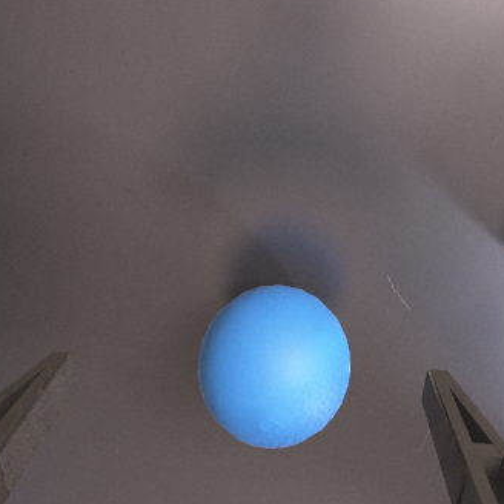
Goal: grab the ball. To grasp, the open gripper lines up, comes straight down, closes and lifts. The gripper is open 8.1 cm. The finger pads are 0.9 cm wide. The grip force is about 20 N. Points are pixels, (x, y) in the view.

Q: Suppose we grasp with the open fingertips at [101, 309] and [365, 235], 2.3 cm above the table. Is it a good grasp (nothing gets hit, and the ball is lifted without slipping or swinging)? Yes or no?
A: No
